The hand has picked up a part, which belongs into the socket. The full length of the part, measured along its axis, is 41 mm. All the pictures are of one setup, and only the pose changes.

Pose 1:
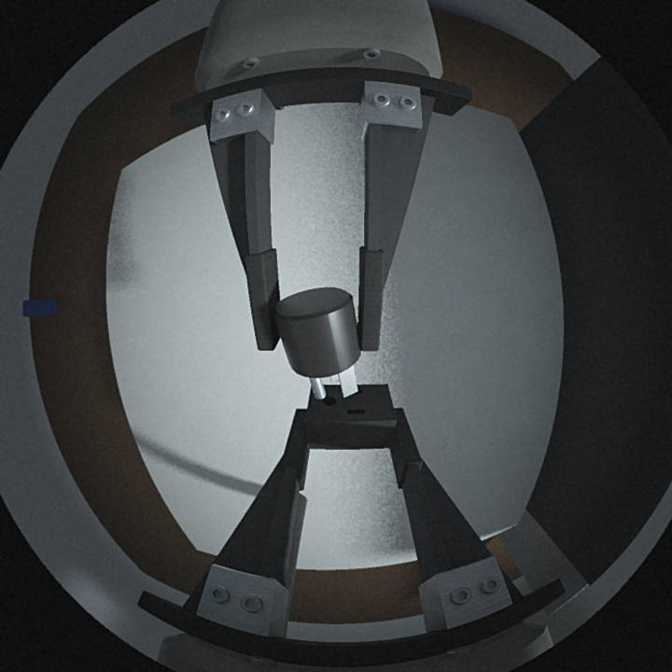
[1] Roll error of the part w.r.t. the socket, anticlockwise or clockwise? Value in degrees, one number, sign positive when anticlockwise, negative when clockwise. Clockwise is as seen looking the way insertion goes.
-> 26
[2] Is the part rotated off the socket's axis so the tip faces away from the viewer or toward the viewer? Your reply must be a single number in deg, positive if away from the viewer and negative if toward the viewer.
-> 0
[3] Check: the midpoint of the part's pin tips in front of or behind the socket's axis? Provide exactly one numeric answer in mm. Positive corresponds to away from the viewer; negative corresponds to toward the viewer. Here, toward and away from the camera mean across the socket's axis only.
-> 3.0

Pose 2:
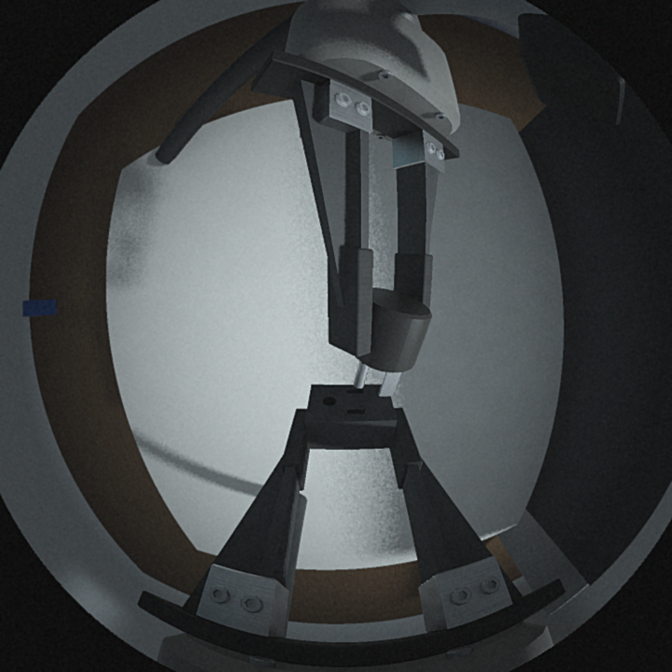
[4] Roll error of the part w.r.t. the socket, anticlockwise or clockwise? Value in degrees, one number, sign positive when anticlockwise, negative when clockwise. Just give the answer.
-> 9
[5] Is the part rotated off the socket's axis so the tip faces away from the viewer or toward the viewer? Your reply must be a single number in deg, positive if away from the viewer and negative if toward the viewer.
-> -1
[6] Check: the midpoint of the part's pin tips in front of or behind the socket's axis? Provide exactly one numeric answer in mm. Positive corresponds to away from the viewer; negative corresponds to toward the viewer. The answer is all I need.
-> 9.0

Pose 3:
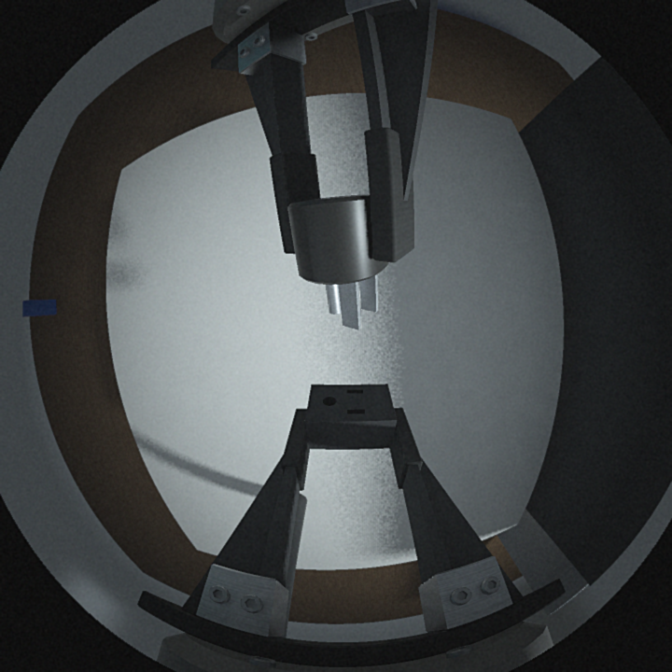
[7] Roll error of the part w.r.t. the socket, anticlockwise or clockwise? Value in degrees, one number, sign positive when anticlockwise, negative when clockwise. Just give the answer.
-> -34
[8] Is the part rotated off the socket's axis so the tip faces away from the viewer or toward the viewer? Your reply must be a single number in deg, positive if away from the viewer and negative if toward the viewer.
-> 8
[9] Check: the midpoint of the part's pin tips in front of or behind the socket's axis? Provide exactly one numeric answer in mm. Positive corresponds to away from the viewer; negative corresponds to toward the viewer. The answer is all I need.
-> 4.3

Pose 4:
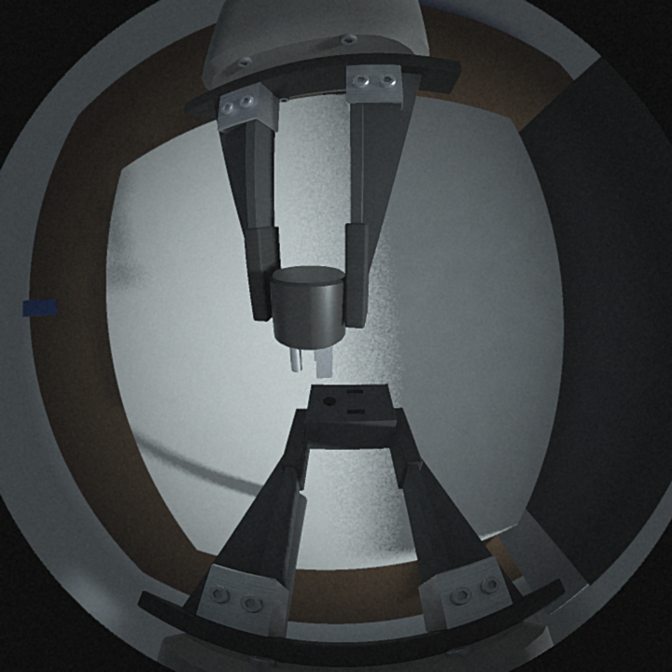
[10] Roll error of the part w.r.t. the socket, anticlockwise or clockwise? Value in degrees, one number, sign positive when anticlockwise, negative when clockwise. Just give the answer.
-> 10
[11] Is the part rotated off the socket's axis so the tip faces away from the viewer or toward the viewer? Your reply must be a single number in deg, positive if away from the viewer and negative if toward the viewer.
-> 1
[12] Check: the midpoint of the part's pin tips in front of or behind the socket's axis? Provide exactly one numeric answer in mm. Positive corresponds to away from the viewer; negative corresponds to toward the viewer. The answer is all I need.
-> 8.6
